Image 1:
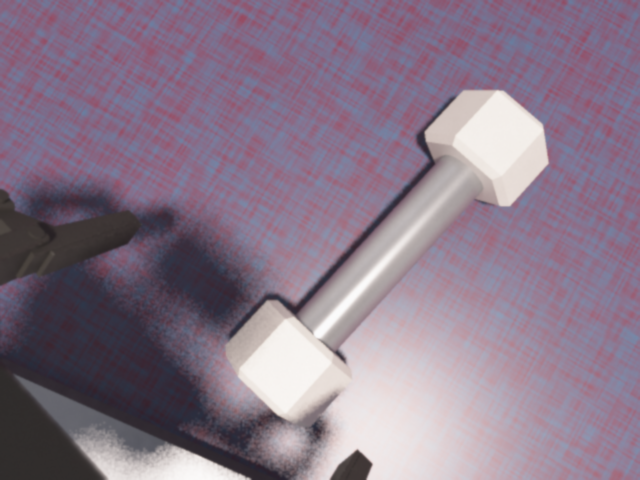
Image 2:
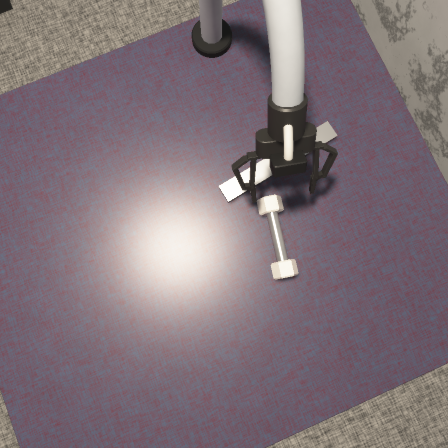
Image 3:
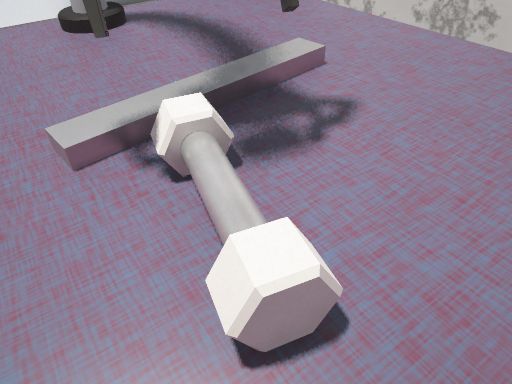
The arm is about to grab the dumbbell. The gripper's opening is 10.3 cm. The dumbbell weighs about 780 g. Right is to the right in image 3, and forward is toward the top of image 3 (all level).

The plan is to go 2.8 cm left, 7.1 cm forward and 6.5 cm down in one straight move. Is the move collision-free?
Yes
